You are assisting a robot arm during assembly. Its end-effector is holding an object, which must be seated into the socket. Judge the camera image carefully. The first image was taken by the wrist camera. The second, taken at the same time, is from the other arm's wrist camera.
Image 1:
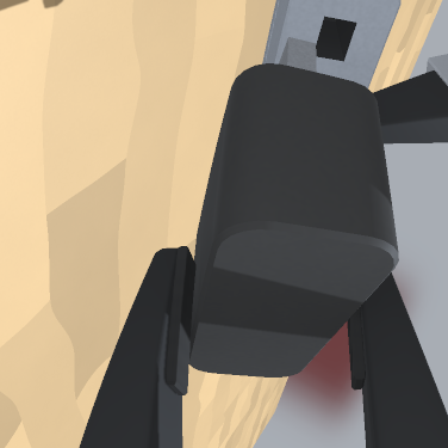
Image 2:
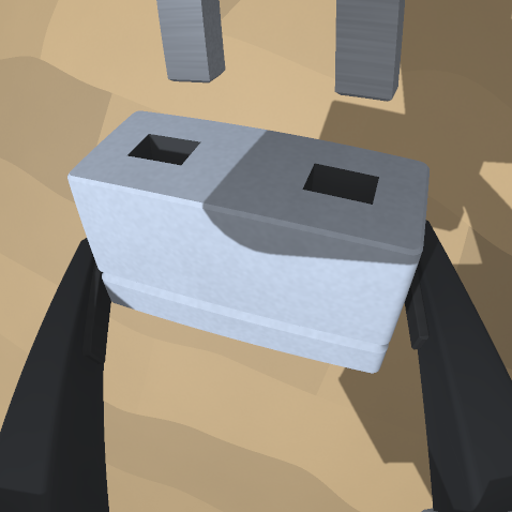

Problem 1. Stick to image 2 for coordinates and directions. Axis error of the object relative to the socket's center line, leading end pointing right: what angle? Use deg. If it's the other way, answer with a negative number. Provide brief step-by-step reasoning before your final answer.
Leading end at [275, 83]
10 mm back along its center line: [272, 1]
If it were straight, that would be at [280, 2]
The difference has a component of 8.2 px left
At about 9.19 px/mm, that's 8.2 / 9.19 = 0.9 mm
Its tail end leans asin(0.9 / 10) = 5° that way, so its leading end points right
=> 5
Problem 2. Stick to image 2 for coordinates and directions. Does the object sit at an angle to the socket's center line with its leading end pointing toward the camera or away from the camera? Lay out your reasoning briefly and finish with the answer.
If it were straight, the object would be seen about 66° from end-on
It's seen about 69° from end-on
Its tail end leans 69 - 66 = 3° away from the camera, so its leading end points toward the camera
=> toward
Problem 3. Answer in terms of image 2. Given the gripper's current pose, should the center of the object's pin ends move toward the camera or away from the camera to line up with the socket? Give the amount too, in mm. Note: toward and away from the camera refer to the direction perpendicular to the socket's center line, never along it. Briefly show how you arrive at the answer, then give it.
Image 2: leading end at [275, 83], socket at [247, 163]
Image 1: leading end at [275, 108], socket at [318, 93]
Let g be the gap along the axis, d the offset away from image 2's camera, and s the offset to the right in image 2
s ≈ 3.1 mm
In image 2 it looks 9.6 mm out along the axis: 0.83 g + 0.56 d - 0.02 s = 9.6
In image 1 it looks -7.0 mm across the axis (right is positive): -1.0 d = -7.0
Solving: g = 6.9 mm, d = 7.0 mm
=> toward, 7.0 mm
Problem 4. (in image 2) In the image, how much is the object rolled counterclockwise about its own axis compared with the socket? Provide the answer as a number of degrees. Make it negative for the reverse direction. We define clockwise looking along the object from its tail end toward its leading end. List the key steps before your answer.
Across its leading end, its midline runs from [177, 77] to [394, 97]
Matched to the socket, that would run from [172, 80] to [396, 93]
So it's rolled about 5° clockwise
=> -5
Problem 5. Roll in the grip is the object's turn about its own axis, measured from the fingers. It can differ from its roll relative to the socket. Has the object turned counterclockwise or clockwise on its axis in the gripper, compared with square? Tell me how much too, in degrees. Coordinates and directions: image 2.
clockwise, 19°
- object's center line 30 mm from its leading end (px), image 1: [270, 272]
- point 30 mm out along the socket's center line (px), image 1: [334, 224]
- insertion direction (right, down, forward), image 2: [-0.11, 0.70, 0.71]
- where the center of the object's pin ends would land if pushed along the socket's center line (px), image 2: [273, 132]
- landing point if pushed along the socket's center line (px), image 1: [275, 84]
